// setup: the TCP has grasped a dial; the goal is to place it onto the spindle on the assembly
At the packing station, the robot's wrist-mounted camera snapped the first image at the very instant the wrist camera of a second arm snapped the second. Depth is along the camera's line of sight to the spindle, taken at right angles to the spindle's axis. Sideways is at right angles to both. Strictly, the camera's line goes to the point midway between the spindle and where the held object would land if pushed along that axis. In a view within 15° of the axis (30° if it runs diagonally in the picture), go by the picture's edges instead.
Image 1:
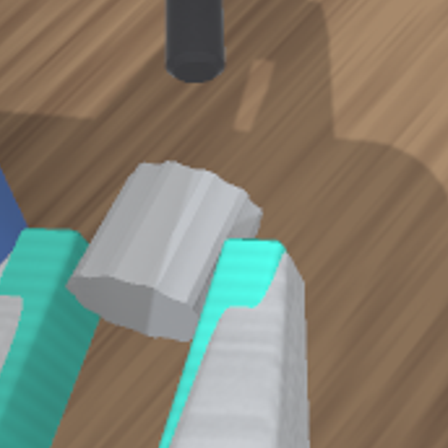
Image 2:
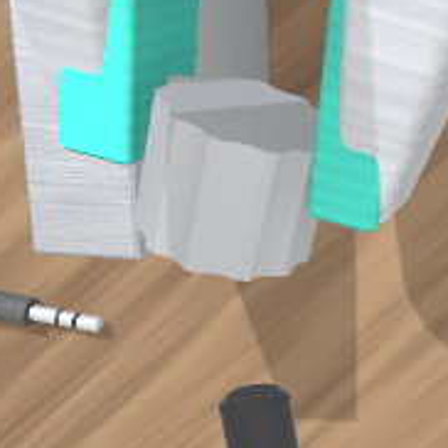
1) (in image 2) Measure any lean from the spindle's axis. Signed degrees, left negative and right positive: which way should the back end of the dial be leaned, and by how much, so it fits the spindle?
-16°
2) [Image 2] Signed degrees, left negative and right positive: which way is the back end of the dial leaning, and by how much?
+16°
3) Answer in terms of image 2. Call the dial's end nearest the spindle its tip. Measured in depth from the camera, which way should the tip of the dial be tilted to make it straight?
Toward the camera
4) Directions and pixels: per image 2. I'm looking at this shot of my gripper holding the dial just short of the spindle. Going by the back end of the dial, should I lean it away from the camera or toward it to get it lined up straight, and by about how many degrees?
Away from the camera, 19°
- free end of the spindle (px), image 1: [195, 72]
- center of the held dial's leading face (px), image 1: [197, 198]
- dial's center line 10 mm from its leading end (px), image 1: [159, 272]
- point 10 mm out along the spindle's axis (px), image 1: [196, 139]
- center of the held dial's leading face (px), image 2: [225, 236]
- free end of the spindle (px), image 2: [253, 393]
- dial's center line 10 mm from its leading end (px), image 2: [243, 153]
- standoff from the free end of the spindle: 18 mm
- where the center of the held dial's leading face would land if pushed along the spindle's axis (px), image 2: [253, 393]
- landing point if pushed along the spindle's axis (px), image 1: [195, 72]
